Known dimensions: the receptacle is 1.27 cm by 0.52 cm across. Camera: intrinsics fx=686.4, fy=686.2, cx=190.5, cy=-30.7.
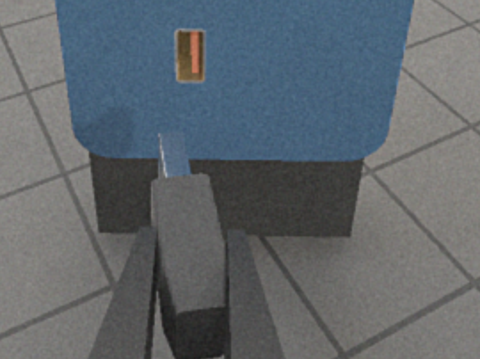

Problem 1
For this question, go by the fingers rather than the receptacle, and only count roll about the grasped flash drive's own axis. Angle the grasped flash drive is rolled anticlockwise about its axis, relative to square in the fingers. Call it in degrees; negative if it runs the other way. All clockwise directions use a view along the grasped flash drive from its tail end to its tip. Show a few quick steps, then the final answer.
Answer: Across its tip, its midline runs from [158, 156] to [182, 154]
Square in the fingers, that would run from [158, 156] to [182, 154]
So it's rolled about 0°
=> 0

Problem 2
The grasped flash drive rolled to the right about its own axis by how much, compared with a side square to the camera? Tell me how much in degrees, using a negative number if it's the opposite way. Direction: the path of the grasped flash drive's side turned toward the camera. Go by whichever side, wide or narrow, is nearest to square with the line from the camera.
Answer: 7

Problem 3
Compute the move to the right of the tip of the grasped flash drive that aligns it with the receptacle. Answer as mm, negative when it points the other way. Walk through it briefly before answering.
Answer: Tip at [170, 155], receptacle at [190, 56]
Gap along the axis ≈ 16.5 mm
Pushed straight in, it lands at [174, 94]
Its miss has a component of 13.4 px to the left
Scale that way ≈ 4.98 px/mm
Offset = 13.4 / 4.98 = 2.7 mm
=> 2.7

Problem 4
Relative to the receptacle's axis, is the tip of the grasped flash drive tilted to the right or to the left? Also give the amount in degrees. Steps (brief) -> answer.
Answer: Tip at [170, 155]
30 mm back along its center line: [195, 306]
If it were straight, that would be at [159, 309]
The difference has a component of 36.1 px to the right
At about 6.78 px/mm, that's 36.1 / 6.78 = 5.3 mm
Its tail end leans asin(5.3 / 30) = 10° that way, so its tip points to the left
=> 10 degrees left

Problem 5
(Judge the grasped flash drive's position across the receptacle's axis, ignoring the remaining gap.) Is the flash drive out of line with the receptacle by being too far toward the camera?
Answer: No

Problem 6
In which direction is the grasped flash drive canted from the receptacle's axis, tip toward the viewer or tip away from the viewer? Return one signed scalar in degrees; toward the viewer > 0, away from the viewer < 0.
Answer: -1

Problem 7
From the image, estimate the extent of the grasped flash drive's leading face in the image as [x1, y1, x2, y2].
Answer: [158, 130, 182, 179]

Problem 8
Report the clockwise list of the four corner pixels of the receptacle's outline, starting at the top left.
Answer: [176, 30], [203, 30], [203, 81], [177, 80]

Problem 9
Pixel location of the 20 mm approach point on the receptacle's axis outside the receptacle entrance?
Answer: [186, 130]

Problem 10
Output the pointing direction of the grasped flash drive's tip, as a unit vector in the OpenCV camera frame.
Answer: [-0.15, -0.52, 0.84]
